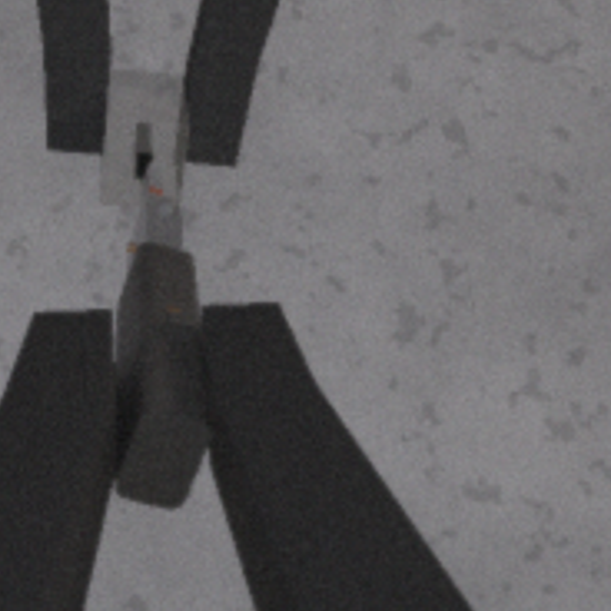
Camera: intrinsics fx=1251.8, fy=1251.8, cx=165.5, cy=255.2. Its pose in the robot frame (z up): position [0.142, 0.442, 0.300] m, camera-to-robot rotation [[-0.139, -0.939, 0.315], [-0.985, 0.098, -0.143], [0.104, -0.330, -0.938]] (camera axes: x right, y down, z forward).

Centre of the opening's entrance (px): (143, 166)
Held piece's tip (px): (151, 175)
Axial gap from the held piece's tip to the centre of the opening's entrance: 0.0042 m
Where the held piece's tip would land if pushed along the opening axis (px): (150, 164)
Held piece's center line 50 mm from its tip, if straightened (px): (158, 349)

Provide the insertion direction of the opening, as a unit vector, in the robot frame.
[0.72, -0.15, -0.68]

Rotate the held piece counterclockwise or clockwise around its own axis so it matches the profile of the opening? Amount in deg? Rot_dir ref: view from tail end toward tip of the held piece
Can't tell exactly from this view: probably between 13° clockwise and 21° counterclockwise. I'd look again from closer, or from another side.

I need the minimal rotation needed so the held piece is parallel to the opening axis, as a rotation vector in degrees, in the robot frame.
[0, 0, 0]

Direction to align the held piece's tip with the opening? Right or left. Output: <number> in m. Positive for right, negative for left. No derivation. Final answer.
-0.0011

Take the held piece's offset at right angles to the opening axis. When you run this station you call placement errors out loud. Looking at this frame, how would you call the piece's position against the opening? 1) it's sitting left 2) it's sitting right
2

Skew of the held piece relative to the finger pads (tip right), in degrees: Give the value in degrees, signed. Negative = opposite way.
0

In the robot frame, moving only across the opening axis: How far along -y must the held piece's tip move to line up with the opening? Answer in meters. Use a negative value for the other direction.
-0.0011

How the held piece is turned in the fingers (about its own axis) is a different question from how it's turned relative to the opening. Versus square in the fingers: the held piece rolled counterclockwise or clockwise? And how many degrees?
Hard to tell from this view: probably between 48° clockwise and 13° clockwise. A closer look or another angle would help.
